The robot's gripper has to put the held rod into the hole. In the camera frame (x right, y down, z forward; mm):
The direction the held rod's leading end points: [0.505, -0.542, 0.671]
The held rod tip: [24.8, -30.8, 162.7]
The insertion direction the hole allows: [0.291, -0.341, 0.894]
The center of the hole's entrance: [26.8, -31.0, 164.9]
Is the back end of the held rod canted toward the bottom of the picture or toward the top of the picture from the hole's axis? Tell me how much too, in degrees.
Down, 16°
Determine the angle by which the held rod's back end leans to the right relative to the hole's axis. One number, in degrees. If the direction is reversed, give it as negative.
-14
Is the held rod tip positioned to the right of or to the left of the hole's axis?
Left
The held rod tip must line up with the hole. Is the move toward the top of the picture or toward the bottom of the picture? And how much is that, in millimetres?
Down, 0.6 mm
